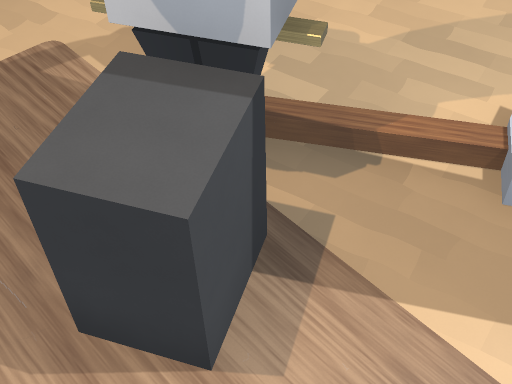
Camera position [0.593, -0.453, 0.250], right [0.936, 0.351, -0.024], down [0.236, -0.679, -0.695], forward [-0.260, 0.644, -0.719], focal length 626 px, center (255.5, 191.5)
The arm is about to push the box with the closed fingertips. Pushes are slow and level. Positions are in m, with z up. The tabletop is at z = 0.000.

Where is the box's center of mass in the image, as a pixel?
[165, 211]
